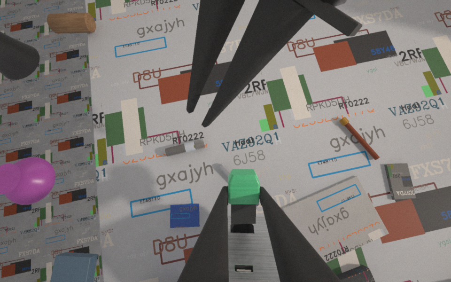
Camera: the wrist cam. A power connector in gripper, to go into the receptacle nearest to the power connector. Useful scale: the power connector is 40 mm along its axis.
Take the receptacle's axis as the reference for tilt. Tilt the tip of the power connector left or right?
Left

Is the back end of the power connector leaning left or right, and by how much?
Left, 2°

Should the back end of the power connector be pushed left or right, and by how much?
Right, 2°

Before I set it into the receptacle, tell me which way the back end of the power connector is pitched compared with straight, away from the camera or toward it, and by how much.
Away from the camera by 12°

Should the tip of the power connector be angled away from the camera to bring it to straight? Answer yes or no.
yes

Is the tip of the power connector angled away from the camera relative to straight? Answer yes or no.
no

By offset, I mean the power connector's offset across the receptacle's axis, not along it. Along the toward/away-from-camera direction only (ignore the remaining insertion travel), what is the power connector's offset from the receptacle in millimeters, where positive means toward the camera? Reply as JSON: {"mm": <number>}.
{"mm": 3}

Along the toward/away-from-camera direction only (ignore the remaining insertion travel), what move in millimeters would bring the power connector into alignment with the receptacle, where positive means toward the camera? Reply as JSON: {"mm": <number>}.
{"mm": -3}
